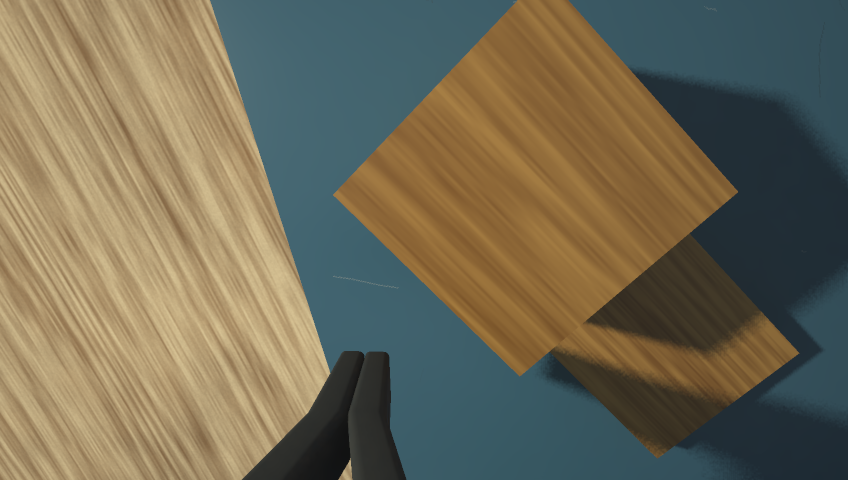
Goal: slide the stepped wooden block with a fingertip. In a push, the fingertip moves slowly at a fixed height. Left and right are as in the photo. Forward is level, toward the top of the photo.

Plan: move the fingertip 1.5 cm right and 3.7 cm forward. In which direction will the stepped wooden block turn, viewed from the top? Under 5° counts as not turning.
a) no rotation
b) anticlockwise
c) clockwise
c

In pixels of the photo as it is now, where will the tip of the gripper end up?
[433, 221]

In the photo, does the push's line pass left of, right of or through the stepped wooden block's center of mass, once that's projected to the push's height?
Left of it

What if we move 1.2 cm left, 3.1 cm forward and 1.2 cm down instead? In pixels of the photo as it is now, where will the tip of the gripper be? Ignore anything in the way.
[321, 234]

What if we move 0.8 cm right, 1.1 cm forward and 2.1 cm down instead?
[407, 300]

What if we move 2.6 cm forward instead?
[363, 268]
